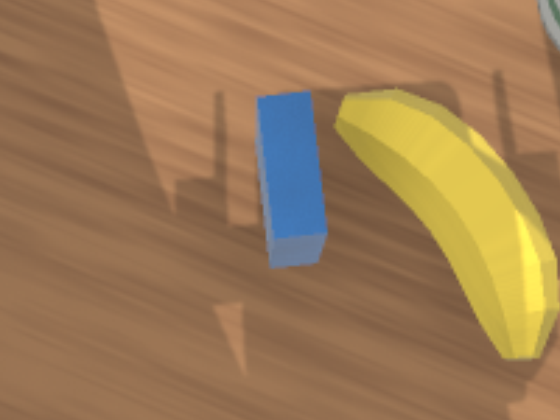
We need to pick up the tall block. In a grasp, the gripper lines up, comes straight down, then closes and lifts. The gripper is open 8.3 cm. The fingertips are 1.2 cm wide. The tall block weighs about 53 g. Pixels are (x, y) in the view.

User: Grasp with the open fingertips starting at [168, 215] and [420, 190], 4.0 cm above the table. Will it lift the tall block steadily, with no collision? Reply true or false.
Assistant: true
